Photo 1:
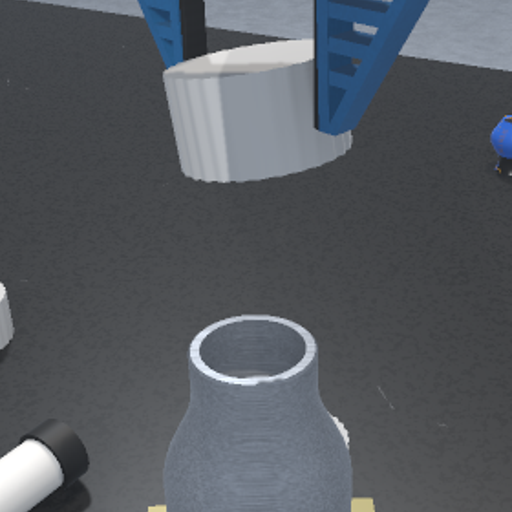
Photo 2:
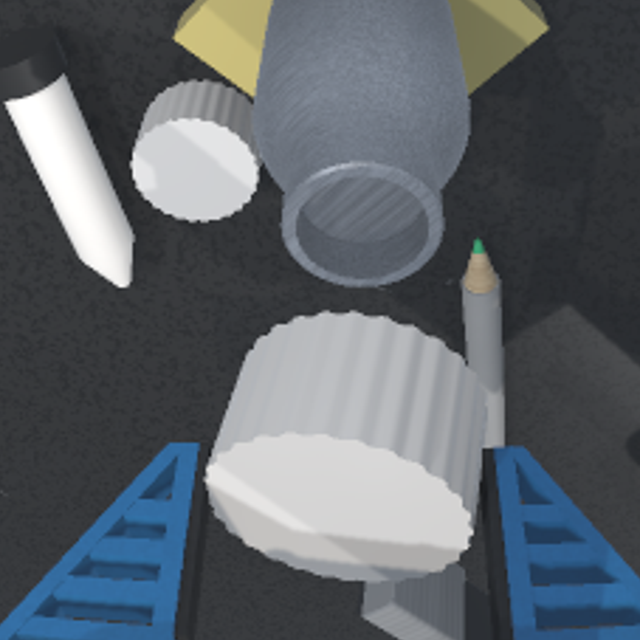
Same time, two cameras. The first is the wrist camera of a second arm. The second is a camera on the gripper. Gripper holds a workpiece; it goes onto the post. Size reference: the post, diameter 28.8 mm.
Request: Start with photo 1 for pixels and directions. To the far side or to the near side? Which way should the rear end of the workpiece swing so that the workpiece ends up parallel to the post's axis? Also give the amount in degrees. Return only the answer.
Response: Near side, 7°
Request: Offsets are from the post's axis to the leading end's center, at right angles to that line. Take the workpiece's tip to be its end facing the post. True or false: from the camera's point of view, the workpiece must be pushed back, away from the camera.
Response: False
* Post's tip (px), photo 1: [252, 347]
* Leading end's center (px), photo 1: [266, 154]
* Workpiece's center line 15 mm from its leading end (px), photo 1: [254, 79]
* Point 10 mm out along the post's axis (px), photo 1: [251, 308]
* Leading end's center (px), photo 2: [363, 400]
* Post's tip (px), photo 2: [362, 230]
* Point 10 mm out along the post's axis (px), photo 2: [362, 268]
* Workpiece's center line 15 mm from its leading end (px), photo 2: [342, 490]
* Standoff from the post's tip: 43 mm
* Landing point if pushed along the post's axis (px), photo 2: [362, 203]
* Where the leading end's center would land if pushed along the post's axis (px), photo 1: [271, 336]
